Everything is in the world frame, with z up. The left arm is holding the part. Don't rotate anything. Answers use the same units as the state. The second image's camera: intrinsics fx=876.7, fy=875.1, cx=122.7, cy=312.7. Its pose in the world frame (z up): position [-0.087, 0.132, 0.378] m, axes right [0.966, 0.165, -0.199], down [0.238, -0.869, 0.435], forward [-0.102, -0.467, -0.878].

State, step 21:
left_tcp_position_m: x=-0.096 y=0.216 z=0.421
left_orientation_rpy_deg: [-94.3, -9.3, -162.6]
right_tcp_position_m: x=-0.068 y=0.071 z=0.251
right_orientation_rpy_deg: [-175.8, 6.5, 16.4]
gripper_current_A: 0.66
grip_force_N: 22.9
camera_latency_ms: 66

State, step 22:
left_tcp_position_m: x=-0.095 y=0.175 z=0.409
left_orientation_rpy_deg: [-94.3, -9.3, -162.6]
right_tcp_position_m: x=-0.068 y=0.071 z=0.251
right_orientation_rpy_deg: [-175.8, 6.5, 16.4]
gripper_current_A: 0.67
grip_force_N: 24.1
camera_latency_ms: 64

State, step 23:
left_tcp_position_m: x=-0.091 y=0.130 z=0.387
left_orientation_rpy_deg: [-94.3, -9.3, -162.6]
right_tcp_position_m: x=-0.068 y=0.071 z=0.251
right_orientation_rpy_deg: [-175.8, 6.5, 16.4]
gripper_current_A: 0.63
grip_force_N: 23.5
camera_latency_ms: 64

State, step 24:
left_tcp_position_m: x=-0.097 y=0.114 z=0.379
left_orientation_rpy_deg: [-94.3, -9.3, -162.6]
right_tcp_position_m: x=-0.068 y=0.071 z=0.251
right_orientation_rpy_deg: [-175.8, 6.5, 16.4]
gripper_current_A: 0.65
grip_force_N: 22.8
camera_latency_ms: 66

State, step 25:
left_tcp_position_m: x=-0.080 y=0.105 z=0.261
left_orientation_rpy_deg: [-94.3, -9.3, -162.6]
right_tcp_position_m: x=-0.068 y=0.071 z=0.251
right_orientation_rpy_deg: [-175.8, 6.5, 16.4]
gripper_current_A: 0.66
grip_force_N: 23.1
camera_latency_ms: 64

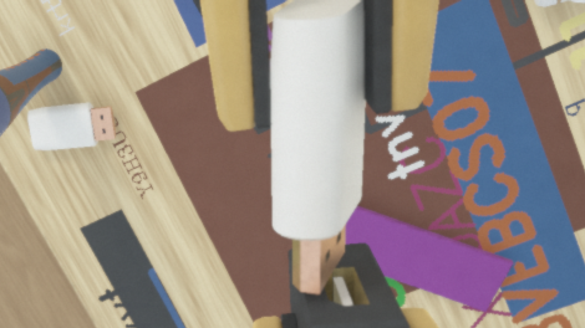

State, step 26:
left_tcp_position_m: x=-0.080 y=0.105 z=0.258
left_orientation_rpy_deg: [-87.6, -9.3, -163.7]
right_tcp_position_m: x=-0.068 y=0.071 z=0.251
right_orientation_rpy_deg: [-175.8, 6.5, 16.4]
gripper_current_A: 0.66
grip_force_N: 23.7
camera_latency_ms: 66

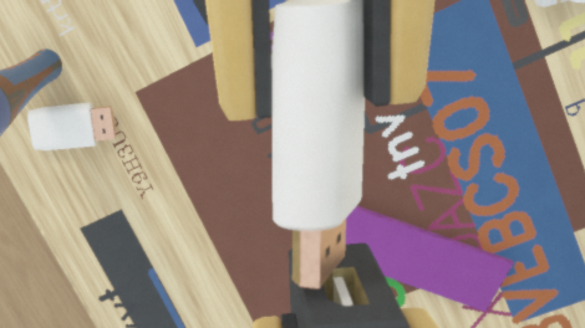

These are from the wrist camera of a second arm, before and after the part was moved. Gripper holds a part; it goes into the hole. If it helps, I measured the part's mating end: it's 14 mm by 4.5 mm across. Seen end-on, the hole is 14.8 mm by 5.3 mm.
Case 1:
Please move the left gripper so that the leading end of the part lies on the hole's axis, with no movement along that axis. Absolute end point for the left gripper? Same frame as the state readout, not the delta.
x=-0.077 y=0.106 z=0.258
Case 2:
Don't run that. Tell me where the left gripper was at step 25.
x=-0.080 y=0.105 z=0.261
